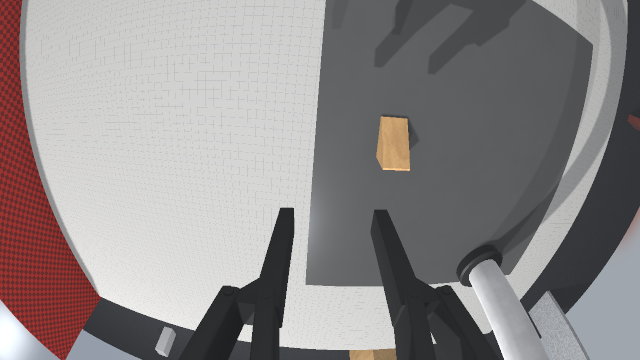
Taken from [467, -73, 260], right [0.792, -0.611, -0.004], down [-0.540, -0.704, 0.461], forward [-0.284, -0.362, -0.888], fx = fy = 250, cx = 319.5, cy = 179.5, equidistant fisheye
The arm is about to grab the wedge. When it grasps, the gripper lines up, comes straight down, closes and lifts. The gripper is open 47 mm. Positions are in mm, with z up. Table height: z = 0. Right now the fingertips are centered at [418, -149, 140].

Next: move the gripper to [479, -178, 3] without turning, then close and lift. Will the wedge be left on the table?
No.
